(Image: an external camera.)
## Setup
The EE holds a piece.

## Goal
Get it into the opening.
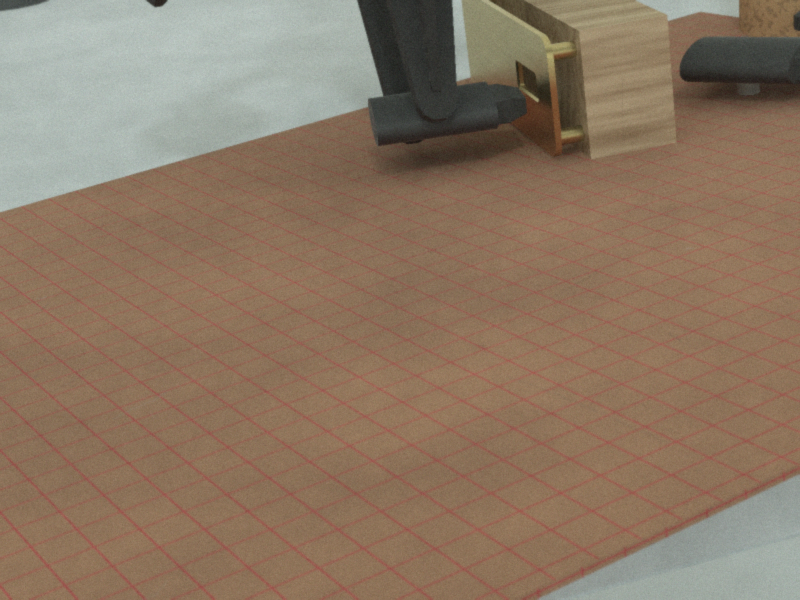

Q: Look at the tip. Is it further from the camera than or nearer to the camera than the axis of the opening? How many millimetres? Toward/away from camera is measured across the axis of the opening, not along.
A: Nearer, 3 mm
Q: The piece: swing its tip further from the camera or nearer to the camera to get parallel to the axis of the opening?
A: Further
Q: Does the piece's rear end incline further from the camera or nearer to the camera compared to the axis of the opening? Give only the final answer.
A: Further
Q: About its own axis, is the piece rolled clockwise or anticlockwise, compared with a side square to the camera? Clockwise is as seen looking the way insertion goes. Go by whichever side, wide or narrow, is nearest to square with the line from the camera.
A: Clockwise
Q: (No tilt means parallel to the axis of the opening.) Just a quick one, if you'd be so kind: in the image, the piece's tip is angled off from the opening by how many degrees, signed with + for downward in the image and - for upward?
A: +2.2°
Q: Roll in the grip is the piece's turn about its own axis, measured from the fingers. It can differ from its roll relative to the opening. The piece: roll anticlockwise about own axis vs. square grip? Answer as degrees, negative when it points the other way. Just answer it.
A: -24.9
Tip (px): (522, 100)
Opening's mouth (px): (526, 80)
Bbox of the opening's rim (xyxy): [515, 61, 537, 100]
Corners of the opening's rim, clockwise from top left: (515, 61), (535, 75), (537, 100), (518, 86)
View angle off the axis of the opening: 75.3°
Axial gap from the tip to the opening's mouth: 3 mm
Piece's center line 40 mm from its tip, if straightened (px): (395, 124)
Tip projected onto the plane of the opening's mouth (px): (532, 98)
